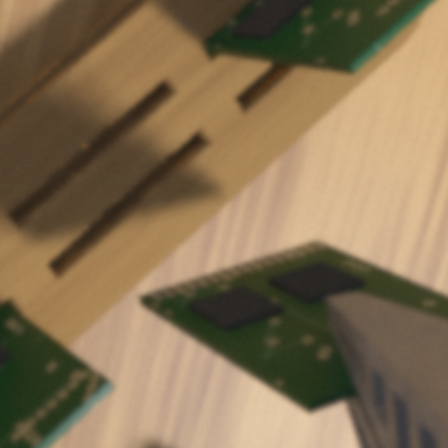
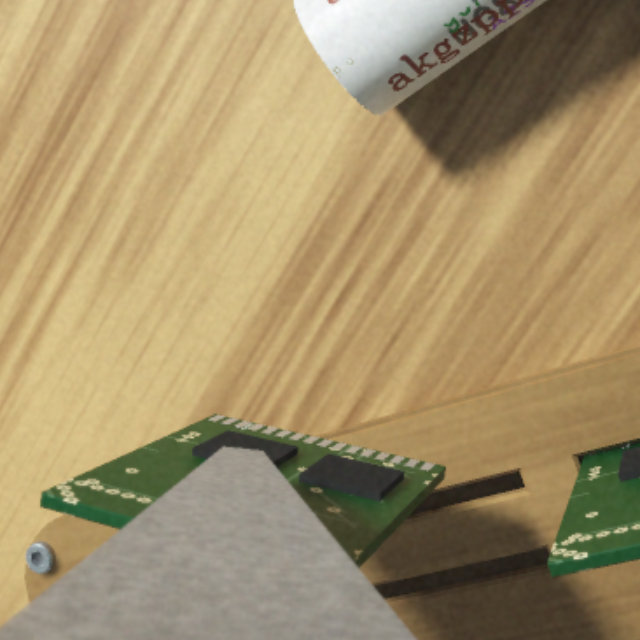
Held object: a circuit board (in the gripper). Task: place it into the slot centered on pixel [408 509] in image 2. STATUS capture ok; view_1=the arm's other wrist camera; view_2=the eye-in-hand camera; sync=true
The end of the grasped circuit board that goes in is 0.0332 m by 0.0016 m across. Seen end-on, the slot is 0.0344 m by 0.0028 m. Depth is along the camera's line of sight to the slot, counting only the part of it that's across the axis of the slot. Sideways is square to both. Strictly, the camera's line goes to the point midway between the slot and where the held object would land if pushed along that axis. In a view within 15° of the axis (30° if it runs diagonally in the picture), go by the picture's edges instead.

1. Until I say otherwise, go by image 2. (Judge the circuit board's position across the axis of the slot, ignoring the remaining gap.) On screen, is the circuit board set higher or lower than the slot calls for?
higher

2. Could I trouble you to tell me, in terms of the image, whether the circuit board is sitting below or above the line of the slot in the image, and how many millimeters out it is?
Above, 12.3 mm

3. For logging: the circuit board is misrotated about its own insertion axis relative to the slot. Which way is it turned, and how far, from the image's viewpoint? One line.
clockwise 27 degrees

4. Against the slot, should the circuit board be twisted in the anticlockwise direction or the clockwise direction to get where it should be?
anticlockwise

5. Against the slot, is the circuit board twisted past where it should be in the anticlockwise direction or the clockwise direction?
clockwise

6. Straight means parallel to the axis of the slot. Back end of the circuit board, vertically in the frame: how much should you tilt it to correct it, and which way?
3°, down

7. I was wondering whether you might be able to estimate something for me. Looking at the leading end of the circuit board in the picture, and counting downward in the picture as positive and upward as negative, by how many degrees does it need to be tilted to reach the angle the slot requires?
-3°

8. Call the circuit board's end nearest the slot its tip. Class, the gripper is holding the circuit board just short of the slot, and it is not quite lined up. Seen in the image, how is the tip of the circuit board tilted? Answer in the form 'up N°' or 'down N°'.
down 3°

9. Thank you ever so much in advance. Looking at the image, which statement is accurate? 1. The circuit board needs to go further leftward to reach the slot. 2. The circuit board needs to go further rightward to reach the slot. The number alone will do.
2
